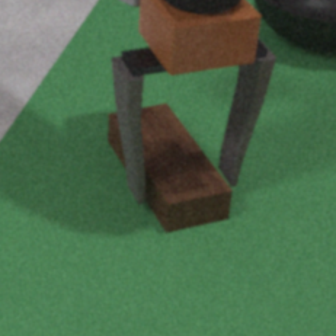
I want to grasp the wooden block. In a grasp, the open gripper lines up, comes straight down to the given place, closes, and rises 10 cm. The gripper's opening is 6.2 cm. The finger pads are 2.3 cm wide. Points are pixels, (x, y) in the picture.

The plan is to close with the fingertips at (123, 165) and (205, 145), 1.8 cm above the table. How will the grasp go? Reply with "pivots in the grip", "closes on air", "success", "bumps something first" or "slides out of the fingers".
success
